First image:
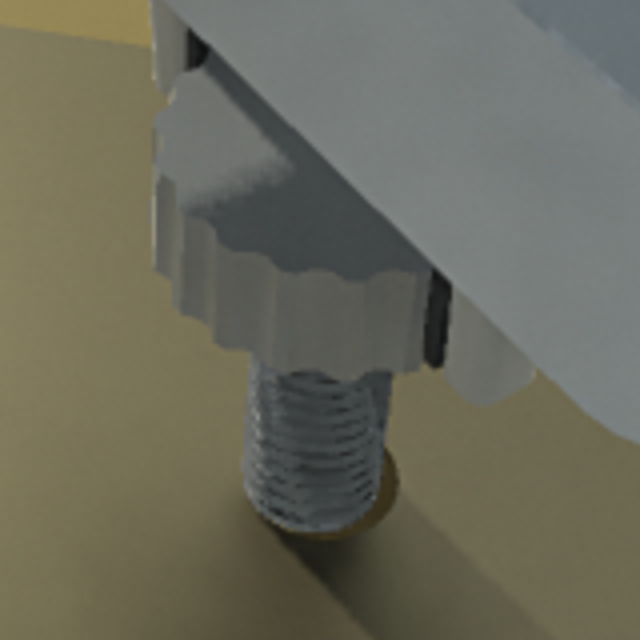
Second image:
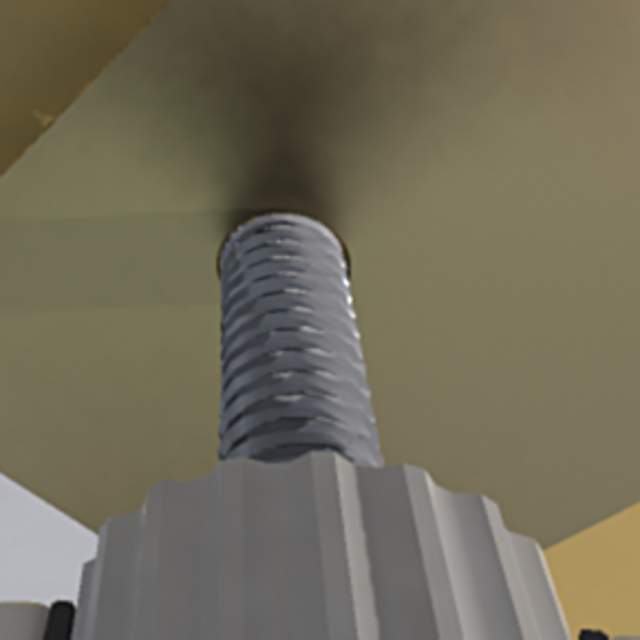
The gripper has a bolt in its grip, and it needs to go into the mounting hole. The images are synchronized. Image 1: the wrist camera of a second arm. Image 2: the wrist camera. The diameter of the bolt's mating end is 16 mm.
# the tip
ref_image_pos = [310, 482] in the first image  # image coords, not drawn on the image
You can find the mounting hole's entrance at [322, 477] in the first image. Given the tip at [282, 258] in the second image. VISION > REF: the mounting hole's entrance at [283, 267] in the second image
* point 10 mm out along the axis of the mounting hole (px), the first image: [327, 423]
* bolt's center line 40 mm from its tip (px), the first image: [333, 239]
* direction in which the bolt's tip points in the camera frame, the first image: [0.04, 0.72, 0.70]
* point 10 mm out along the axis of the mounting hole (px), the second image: [285, 327]
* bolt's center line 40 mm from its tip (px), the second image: [312, 612]
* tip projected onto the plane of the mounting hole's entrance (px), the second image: [282, 256]
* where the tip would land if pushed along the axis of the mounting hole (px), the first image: [310, 484]
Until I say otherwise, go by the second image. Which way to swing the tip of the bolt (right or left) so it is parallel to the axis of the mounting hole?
right
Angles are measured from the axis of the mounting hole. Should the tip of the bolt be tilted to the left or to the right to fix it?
The tip should be tilted to the right.
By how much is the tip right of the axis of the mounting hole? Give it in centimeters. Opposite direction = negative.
-0.01
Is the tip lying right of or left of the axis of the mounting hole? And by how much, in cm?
left, 0.01 cm
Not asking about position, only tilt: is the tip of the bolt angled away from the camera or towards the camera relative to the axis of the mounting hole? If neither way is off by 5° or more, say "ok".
ok
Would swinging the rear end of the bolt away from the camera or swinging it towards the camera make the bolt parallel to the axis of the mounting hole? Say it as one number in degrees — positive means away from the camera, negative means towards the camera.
-1
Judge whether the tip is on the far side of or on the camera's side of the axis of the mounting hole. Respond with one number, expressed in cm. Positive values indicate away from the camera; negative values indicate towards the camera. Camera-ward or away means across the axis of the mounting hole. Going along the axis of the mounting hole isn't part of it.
-0.18
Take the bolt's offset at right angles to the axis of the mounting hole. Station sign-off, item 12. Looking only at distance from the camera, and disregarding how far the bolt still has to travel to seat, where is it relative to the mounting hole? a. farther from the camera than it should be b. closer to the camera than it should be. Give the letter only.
b
